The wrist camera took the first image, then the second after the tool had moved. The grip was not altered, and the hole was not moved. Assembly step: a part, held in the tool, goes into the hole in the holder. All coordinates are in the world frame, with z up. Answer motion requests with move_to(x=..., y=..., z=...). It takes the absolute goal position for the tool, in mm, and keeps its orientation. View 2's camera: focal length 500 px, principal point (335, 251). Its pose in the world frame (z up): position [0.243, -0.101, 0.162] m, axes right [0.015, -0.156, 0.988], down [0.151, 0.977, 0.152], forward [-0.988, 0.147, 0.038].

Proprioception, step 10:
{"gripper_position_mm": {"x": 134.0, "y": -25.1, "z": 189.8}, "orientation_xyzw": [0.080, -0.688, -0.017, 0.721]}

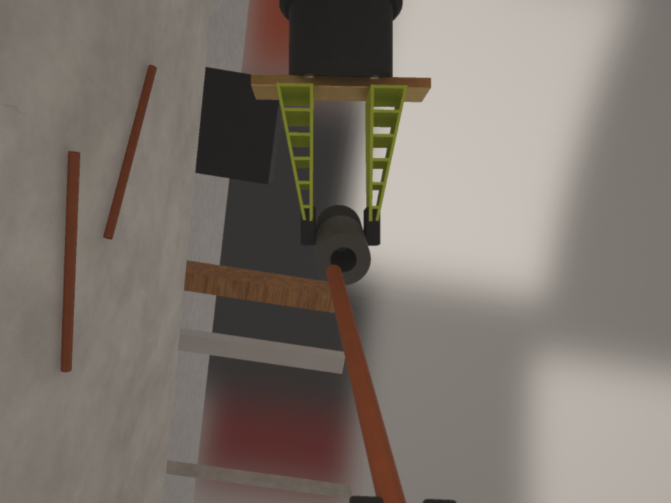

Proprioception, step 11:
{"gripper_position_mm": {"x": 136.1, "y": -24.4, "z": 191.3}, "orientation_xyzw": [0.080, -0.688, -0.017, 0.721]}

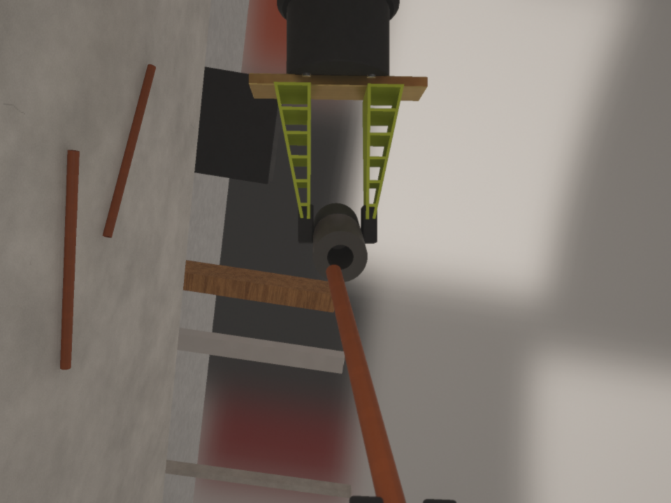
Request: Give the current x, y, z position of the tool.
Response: {"x": 136.1, "y": -24.4, "z": 191.3}
